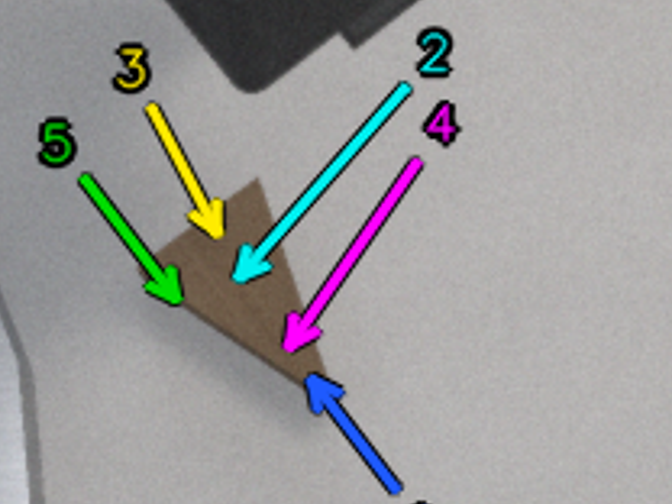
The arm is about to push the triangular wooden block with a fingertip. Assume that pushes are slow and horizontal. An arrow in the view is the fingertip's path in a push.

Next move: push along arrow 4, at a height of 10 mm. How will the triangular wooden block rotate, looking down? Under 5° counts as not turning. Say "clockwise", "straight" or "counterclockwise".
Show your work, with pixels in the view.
The push goes from (416, 163) to (289, 345).
In the view, it goes mostly down.
The center of mass is at (245, 289).
The push's line passes right of the center of mass.
Pushing down, right of the center of mass, turns it clockwise.
Answer: clockwise
